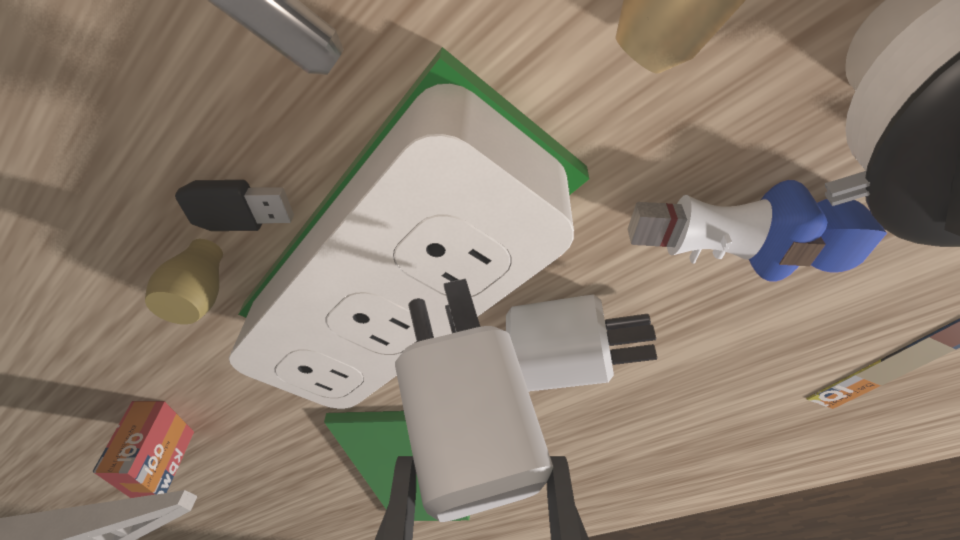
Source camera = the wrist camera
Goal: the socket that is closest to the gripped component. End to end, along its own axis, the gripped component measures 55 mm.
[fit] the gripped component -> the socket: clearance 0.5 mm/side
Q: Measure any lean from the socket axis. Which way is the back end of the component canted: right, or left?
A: It's canted right.

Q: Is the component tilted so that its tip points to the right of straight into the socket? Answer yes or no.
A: no

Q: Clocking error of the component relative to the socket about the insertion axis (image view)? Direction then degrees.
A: CCW 39.8 deg

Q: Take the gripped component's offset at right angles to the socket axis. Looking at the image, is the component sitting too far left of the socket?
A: Yes

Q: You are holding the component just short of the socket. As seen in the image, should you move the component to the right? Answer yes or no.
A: Yes

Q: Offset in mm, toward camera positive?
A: -4.1 mm

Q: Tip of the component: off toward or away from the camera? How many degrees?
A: Toward, 10.6°

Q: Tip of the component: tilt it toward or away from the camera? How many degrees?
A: Away, 10.6°

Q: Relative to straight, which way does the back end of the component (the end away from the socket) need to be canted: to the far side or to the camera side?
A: Camera side
